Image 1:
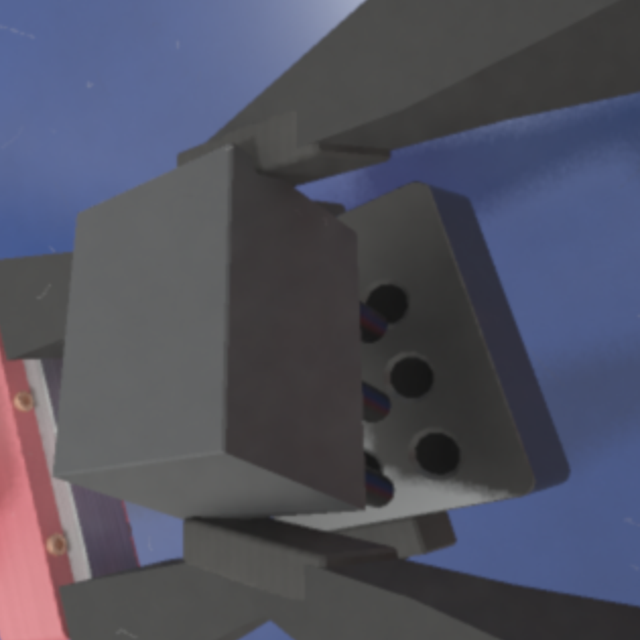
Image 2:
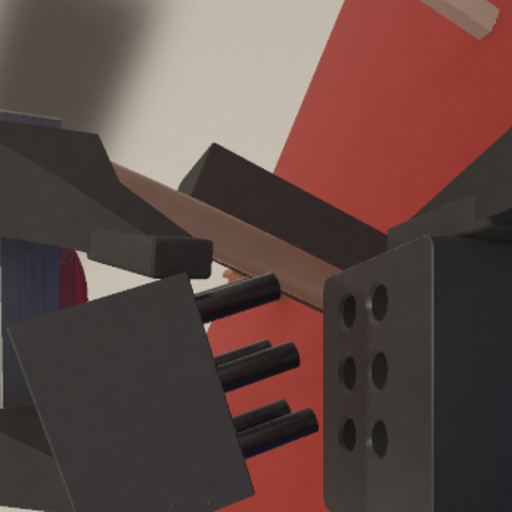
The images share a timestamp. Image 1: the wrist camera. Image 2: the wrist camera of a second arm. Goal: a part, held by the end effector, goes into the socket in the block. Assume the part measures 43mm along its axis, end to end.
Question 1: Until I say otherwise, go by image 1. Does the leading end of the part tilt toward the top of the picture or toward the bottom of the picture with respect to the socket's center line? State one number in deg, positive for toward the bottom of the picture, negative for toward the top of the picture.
+19

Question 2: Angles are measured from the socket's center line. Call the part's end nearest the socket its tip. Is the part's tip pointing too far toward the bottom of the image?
Yes

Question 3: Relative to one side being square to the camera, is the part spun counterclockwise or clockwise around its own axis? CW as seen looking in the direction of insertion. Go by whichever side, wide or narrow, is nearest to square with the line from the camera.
counterclockwise

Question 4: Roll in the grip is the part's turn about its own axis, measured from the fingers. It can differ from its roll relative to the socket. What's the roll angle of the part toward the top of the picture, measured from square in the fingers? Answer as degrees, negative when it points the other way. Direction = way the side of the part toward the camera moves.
+11

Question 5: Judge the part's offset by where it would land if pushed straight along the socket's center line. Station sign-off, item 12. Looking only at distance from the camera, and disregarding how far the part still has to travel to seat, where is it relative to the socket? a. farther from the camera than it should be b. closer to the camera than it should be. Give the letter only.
b

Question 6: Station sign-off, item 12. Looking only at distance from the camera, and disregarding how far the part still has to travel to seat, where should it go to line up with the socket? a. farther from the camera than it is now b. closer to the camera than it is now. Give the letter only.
a

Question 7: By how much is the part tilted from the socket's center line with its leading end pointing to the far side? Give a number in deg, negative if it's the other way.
-3

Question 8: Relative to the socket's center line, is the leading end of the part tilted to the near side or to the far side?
near side

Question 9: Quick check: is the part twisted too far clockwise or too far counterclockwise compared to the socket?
clockwise

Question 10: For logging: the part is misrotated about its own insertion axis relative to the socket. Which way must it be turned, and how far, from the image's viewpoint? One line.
counterclockwise 7 degrees
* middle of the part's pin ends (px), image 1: [334, 413]
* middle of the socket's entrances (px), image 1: [371, 388]
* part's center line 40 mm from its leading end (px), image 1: [152, 321]
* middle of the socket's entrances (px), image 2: [360, 372]
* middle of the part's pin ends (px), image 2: [281, 352]
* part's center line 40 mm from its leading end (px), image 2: [64, 428]
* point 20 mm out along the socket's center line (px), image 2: [258, 371]
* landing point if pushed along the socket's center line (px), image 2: [359, 353]
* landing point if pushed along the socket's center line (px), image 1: [381, 408]
